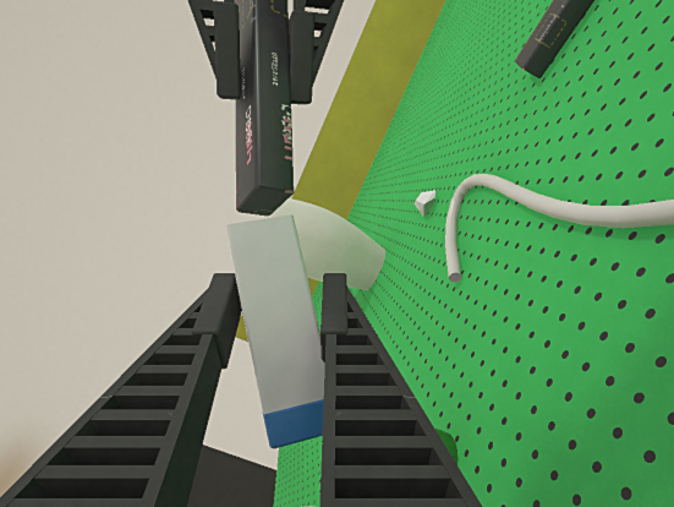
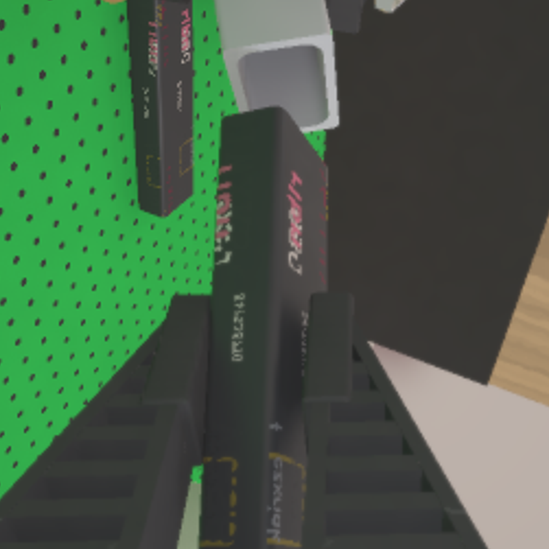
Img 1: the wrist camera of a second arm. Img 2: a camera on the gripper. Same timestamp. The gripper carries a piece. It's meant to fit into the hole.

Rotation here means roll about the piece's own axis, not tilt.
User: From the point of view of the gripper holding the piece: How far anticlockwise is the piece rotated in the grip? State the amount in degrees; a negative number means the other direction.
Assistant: 18
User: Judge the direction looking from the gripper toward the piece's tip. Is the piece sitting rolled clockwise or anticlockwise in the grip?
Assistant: anticlockwise
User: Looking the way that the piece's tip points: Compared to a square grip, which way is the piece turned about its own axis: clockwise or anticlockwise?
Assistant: anticlockwise
